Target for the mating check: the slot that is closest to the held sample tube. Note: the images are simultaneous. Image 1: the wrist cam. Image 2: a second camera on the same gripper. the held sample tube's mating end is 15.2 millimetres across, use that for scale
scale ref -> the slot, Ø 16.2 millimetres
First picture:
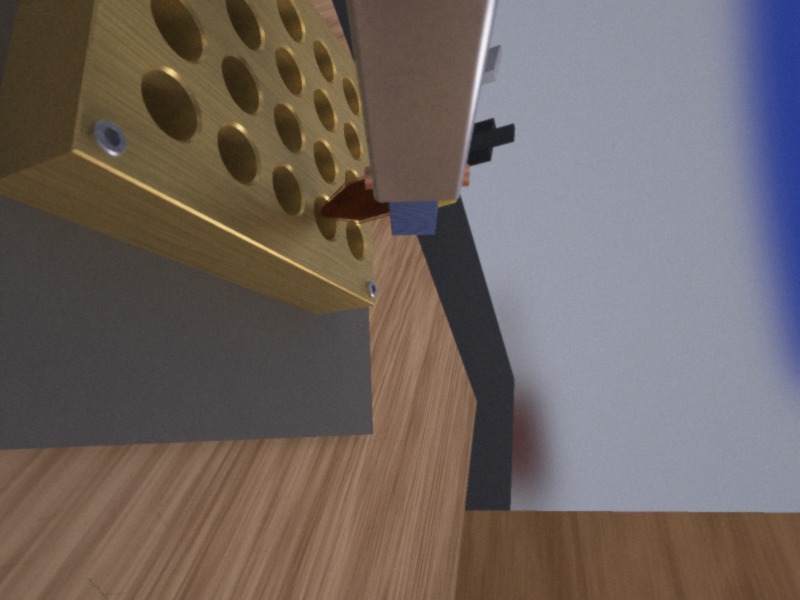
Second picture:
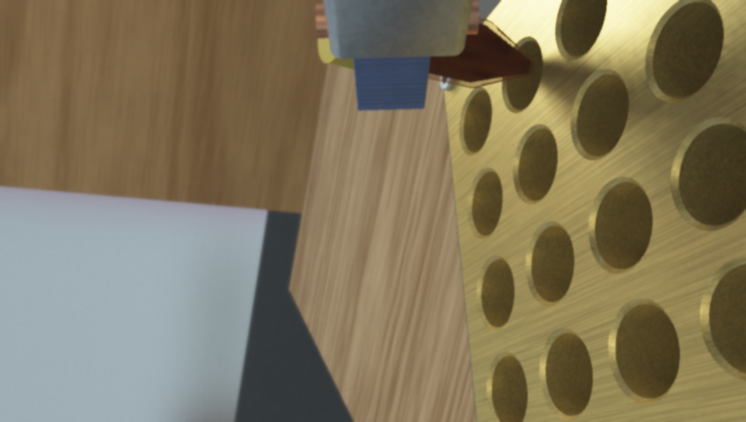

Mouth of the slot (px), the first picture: (327, 217)
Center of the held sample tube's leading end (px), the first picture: (322, 212)
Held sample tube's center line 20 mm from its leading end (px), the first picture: (370, 197)
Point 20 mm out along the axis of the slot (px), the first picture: (376, 205)
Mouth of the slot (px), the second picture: (521, 74)
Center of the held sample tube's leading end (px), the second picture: (529, 66)
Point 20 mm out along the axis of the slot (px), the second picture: (443, 61)
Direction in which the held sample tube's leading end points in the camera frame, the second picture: [0.90, 0.12, 0.42]
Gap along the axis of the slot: 0 mm
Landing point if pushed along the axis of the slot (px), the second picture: (530, 67)
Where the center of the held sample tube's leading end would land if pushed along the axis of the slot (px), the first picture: (321, 212)
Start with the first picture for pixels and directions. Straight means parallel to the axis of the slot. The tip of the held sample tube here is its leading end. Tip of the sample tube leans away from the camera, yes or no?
Yes
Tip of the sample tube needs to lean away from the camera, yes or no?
No
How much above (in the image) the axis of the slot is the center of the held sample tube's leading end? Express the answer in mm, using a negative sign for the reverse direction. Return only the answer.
2
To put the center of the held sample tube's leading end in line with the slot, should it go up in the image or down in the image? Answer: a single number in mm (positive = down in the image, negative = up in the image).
2
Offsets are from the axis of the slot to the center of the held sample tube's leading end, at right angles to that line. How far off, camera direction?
3 mm too close to the camera.
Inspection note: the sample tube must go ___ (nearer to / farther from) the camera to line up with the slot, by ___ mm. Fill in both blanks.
Farther from, 3 mm
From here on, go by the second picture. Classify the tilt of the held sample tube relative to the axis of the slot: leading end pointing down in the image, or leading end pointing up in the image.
Down
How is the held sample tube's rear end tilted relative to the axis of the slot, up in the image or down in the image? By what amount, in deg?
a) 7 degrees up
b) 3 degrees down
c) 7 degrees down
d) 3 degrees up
d
